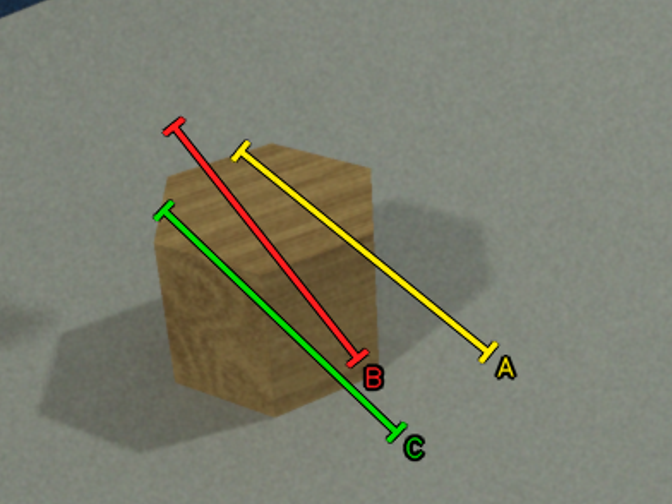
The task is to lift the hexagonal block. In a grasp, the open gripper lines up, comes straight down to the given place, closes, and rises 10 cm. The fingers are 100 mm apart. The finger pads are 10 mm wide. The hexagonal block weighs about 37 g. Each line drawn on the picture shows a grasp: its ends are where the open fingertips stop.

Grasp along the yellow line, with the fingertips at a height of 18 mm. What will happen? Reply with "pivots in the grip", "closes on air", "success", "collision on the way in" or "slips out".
slips out
